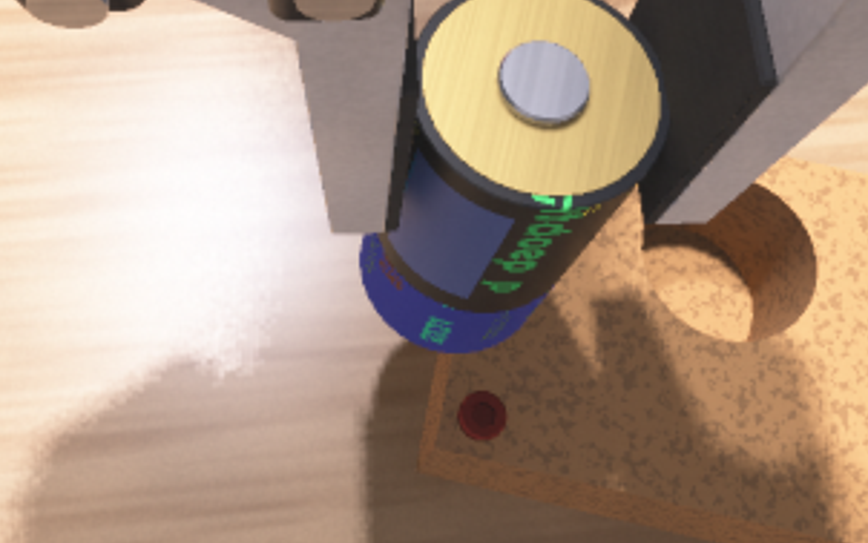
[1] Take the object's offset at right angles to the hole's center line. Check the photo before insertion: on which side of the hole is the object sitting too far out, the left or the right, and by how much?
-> The left, 42.7 mm

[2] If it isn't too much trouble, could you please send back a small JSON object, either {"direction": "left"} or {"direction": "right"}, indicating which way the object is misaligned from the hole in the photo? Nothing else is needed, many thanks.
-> {"direction": "left"}

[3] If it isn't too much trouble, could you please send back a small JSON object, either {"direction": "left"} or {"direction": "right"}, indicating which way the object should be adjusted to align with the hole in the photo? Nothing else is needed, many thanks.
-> {"direction": "right"}

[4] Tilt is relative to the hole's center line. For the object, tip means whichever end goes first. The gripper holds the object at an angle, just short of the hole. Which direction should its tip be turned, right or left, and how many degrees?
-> Right, 3 degrees

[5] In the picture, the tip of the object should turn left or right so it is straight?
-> right

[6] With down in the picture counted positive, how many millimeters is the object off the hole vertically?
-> 3.9 mm

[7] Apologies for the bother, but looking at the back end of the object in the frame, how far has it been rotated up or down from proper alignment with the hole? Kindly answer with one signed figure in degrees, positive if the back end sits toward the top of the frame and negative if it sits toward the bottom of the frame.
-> +2°

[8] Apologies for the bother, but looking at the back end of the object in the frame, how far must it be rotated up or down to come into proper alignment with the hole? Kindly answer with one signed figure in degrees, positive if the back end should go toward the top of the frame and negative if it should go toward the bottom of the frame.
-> -2°

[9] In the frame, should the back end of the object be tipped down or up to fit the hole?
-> down
